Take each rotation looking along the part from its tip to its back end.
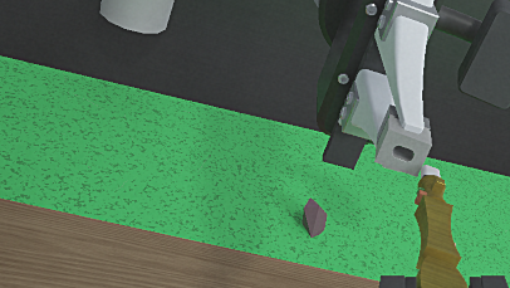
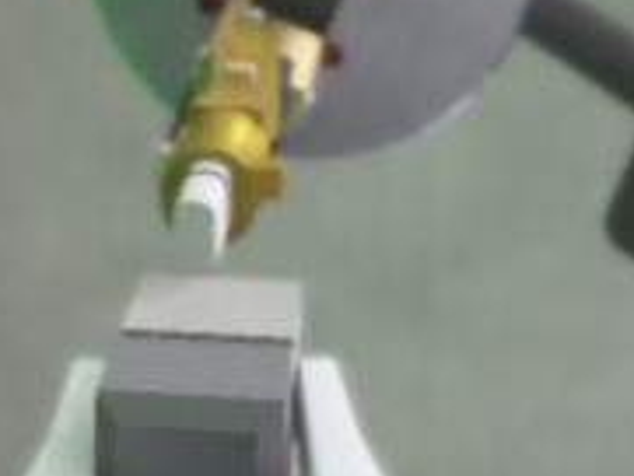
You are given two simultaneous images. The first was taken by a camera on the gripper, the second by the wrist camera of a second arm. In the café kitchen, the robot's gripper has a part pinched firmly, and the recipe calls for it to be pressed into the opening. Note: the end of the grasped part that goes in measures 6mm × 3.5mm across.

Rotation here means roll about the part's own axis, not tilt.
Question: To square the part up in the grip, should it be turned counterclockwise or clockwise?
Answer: Clockwise
